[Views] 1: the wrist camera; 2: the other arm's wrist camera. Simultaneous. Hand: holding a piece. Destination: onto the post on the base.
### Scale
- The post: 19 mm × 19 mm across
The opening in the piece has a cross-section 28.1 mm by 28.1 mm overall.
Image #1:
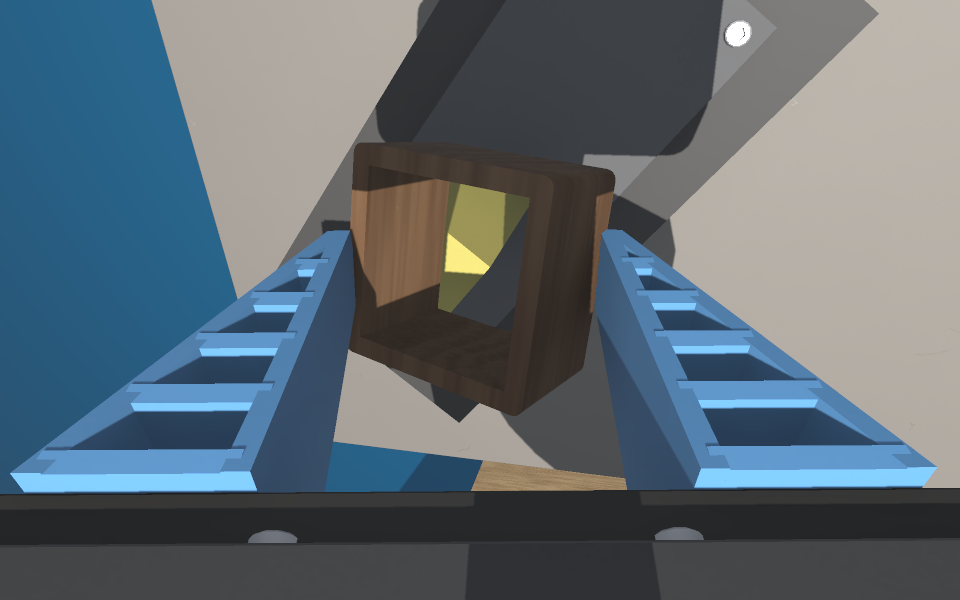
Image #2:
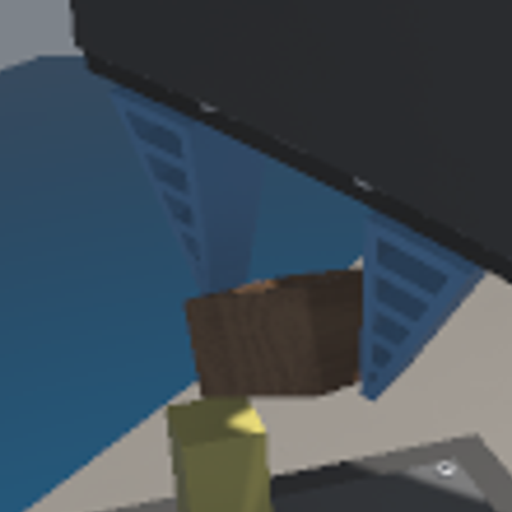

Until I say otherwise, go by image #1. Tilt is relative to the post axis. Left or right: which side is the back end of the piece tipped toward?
Left

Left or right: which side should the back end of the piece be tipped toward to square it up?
Right

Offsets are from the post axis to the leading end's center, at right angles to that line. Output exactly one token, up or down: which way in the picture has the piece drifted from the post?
up

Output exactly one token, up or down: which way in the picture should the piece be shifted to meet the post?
down

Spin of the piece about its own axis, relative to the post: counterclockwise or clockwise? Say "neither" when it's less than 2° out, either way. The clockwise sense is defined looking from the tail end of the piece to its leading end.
Counterclockwise

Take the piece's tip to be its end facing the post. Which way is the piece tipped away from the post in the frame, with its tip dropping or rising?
dropping

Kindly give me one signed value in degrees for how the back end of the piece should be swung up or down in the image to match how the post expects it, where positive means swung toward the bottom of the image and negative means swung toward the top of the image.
+11.7°

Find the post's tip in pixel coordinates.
[427, 268]

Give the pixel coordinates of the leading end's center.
[508, 254]

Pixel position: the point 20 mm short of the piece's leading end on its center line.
[441, 273]

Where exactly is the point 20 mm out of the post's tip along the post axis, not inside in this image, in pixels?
[389, 314]

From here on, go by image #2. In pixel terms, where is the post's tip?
[214, 418]

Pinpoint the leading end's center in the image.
[309, 379]

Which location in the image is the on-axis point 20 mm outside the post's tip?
[206, 339]

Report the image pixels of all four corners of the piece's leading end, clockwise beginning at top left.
[198, 399], [298, 365], [418, 361], [321, 397]

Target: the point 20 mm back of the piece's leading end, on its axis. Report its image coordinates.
[293, 288]

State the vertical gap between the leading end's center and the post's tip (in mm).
11 mm

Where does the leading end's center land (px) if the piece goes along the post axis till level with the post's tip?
[310, 422]

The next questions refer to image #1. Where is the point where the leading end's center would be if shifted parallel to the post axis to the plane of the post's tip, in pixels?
[522, 231]
